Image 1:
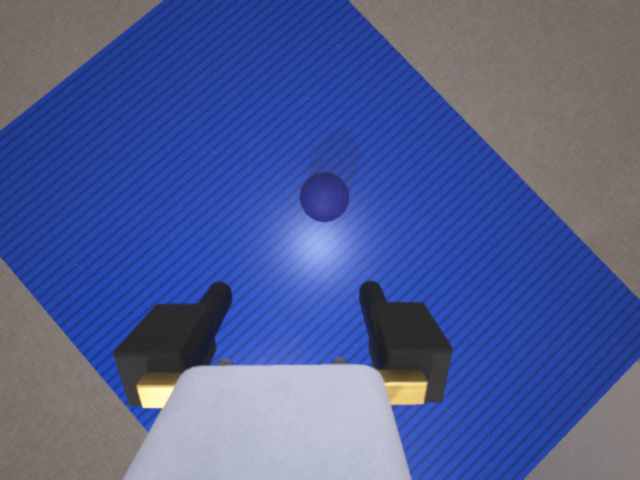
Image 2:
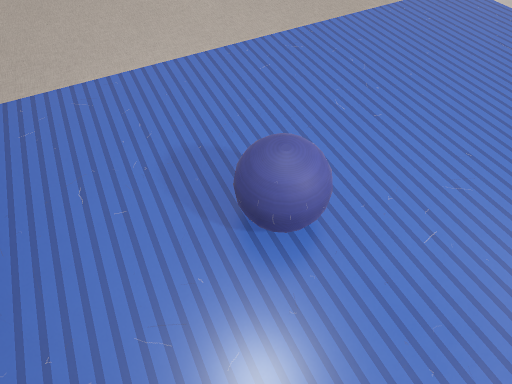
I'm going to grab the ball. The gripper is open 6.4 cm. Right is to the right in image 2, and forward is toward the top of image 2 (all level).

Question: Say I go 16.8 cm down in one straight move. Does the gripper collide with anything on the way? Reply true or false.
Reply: false
